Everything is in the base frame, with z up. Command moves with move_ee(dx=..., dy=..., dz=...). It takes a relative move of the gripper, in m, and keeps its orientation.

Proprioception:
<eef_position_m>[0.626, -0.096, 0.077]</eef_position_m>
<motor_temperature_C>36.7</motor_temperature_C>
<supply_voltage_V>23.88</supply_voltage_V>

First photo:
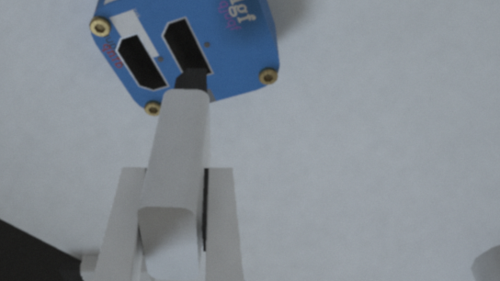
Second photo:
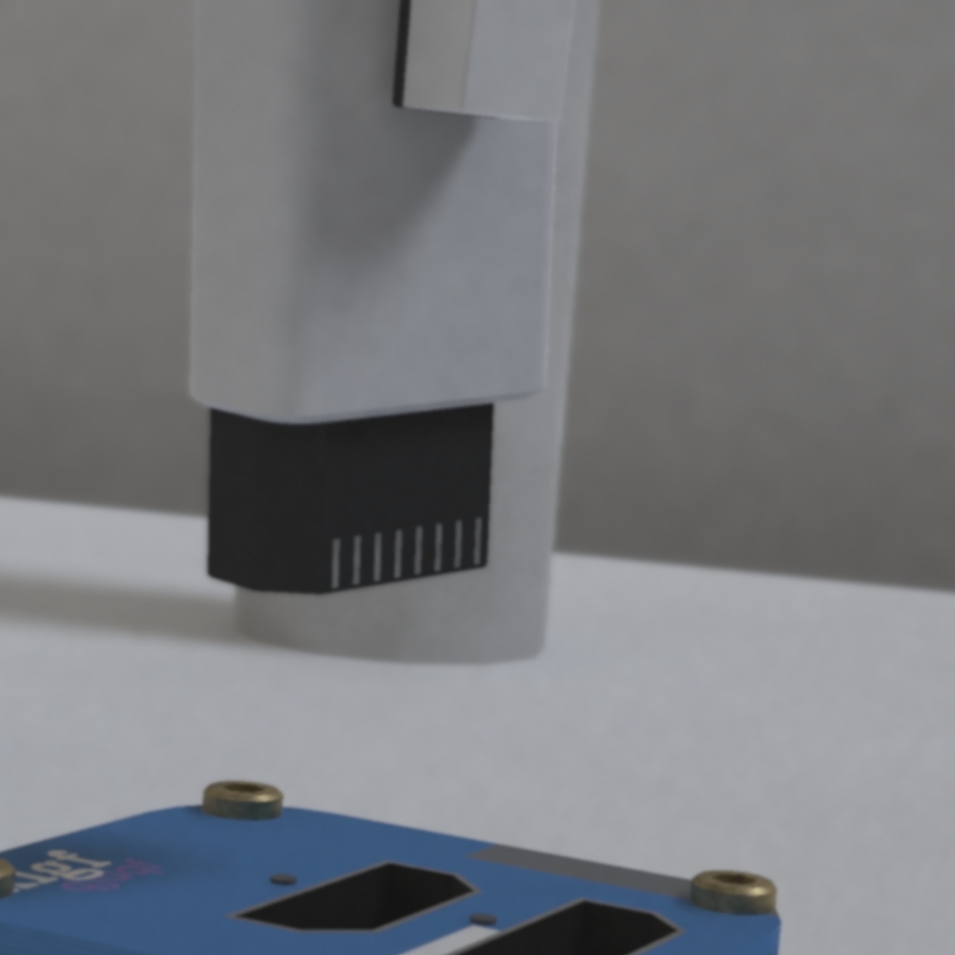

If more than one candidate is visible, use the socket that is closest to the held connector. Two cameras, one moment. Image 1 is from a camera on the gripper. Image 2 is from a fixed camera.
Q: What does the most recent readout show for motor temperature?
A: 36.7 C
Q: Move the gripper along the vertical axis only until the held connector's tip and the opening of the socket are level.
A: move_ee(dx=0.000, dy=0.000, dz=-0.024)
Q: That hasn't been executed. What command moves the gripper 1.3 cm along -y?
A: move_ee(dx=0.000, dy=-0.013, dz=0.000)
